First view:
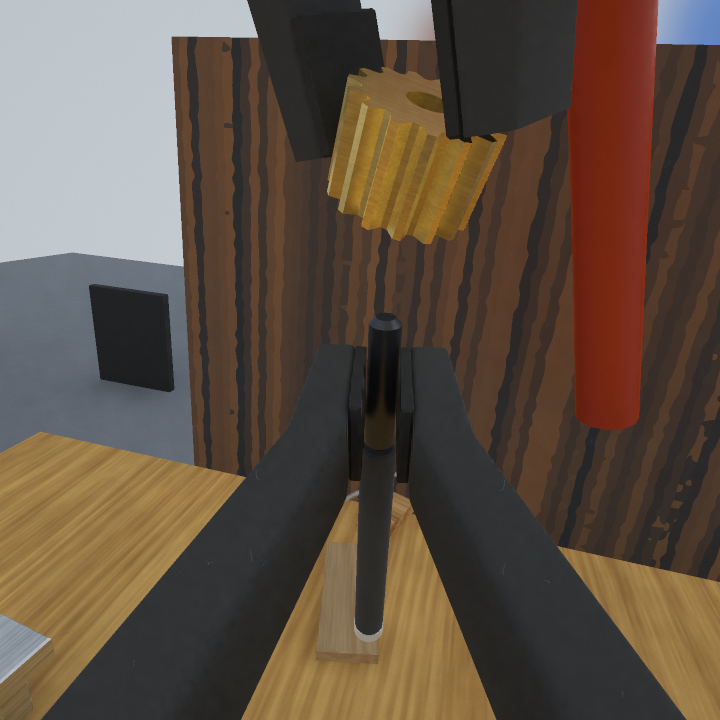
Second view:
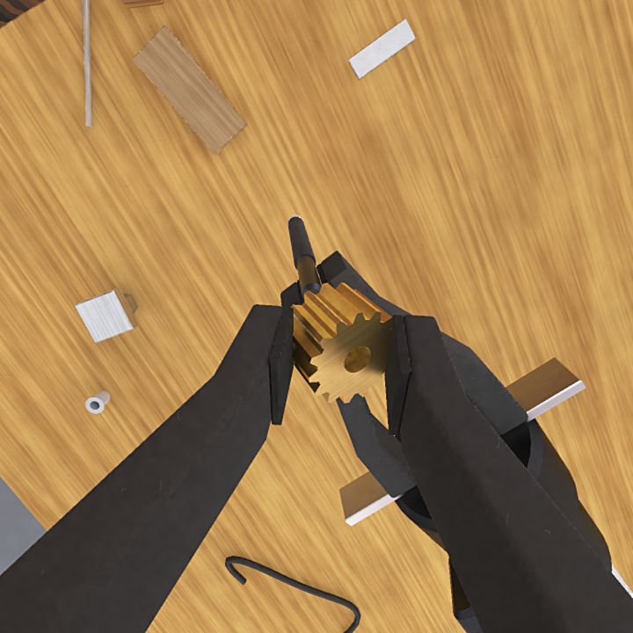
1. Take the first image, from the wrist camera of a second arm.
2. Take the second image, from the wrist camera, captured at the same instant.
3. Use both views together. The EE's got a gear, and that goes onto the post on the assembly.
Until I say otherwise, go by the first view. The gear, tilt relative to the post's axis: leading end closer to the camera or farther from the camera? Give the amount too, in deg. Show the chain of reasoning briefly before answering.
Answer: If it were straight, the gear would be seen about 79° from end-on
It's seen about 63° from end-on
Its rear end leans 79 - 63 = 16° closer to the camera, so its leading end points farther from the camera
So: 16° farther
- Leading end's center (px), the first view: (397, 200)
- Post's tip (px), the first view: (385, 316)
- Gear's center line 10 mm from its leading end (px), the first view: (415, 146)
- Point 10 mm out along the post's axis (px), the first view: (388, 270)
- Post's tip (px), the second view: (313, 294)
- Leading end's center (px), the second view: (325, 326)
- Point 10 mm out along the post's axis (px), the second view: (316, 306)
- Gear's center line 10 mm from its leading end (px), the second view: (343, 344)
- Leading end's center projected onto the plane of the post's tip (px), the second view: (316, 294)
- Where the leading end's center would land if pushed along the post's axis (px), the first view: (390, 318)

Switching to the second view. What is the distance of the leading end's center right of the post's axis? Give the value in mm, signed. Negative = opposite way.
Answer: 1.2
